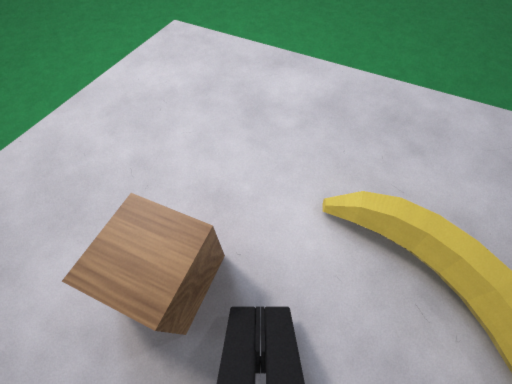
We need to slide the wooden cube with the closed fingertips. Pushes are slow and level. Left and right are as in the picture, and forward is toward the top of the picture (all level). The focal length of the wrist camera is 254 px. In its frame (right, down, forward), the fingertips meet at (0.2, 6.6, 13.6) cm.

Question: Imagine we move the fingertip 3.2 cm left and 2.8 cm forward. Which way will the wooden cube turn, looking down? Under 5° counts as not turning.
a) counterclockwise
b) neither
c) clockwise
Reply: a
